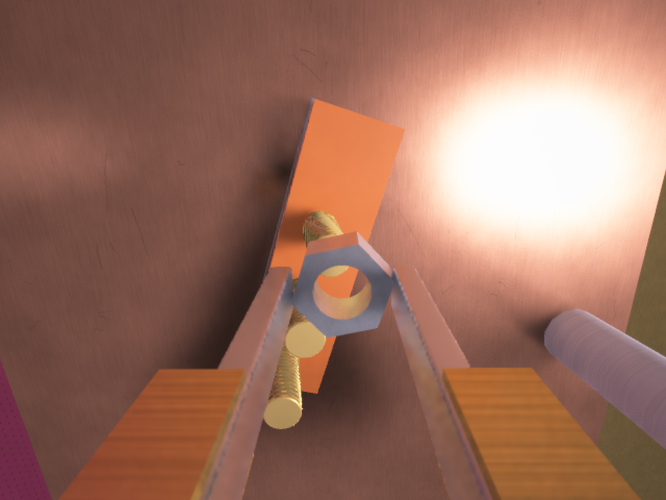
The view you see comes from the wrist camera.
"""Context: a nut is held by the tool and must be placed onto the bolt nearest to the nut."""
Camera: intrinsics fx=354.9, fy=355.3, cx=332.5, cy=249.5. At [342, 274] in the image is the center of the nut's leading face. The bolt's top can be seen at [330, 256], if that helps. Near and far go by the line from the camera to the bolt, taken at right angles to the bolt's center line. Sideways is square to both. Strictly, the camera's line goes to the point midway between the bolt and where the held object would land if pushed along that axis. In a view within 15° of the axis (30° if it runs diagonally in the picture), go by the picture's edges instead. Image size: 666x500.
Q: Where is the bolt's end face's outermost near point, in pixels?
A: [323, 238]
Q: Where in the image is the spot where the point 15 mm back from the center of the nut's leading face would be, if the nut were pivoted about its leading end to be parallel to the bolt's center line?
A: [347, 287]
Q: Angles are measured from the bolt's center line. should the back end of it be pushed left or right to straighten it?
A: right
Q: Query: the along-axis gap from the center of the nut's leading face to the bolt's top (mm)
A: 19.6
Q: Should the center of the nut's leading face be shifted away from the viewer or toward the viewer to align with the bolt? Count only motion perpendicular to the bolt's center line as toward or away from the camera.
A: toward
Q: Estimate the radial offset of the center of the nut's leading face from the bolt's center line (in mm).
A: 3.8
